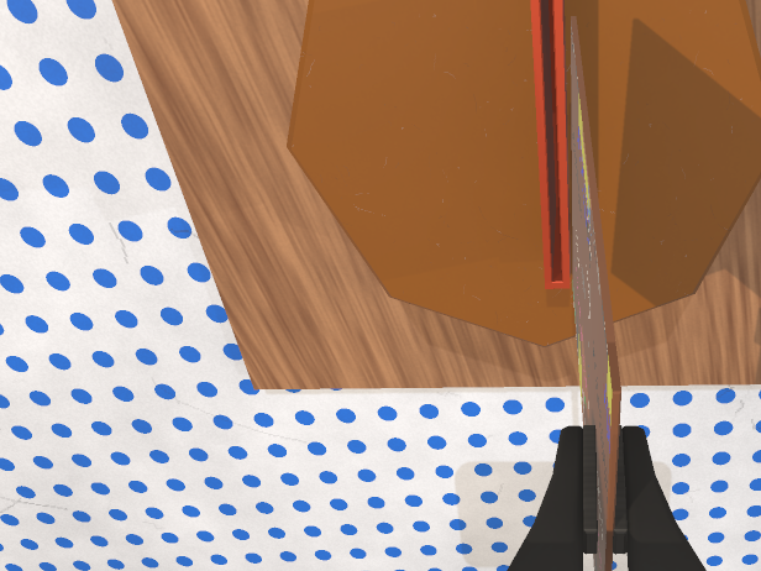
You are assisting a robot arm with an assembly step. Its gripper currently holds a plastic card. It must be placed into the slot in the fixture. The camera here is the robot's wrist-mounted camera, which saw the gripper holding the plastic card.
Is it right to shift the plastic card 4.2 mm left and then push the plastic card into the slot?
Not yet. Swing the plastic card's rear end 3° left and 6° to the near side, pivoting on its tip. Then make that move, and slide it straight in.
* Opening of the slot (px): (552, 155)
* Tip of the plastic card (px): (574, 170)
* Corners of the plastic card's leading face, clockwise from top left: (570, 24), (576, 24), (577, 283), (572, 284)
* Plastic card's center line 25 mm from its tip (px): (581, 251)
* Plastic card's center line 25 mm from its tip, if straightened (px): (573, 237)
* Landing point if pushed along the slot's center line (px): (574, 155)
